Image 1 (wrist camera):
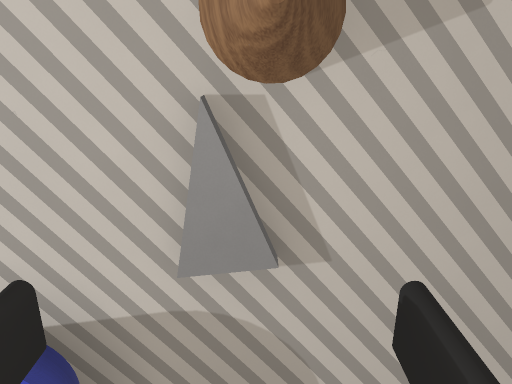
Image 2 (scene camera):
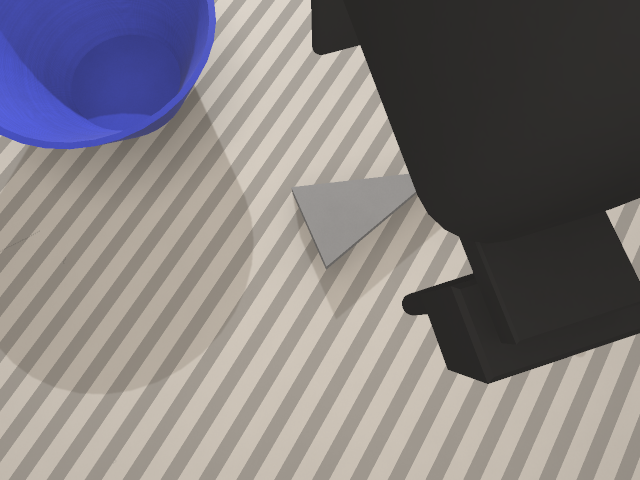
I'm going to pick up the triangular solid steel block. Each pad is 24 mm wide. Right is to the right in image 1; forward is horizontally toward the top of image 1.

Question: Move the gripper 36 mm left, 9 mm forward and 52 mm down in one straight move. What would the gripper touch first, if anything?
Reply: Nothing

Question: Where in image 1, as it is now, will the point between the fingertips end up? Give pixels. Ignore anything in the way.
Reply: (139, 214)

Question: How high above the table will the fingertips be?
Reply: 33 mm
